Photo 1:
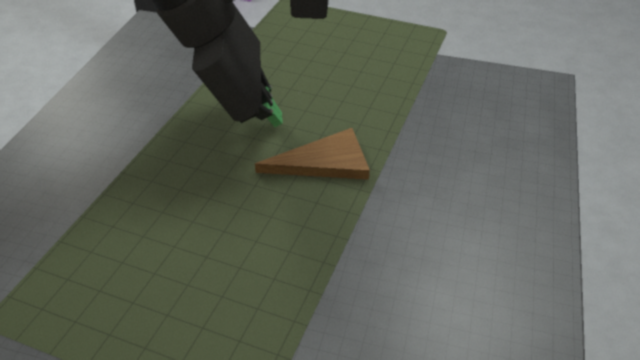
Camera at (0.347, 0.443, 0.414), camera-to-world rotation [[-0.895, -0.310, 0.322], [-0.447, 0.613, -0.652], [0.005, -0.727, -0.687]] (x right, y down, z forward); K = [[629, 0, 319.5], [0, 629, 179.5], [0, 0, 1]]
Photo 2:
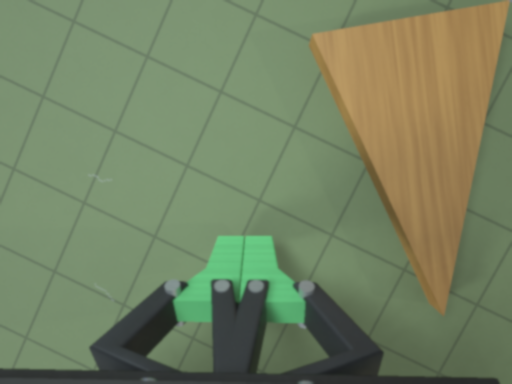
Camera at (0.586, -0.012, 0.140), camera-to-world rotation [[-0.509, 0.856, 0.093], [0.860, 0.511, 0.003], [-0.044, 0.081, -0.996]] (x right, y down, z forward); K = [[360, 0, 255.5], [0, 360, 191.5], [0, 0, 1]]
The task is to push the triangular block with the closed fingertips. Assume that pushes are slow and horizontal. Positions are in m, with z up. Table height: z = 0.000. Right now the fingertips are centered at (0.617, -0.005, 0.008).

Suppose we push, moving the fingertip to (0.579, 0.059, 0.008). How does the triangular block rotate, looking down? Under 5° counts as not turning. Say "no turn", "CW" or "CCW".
CCW

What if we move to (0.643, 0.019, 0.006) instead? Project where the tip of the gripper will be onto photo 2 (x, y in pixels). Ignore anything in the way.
(265, 331)

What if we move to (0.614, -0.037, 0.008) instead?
(176, 193)

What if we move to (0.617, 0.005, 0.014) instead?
(269, 261)
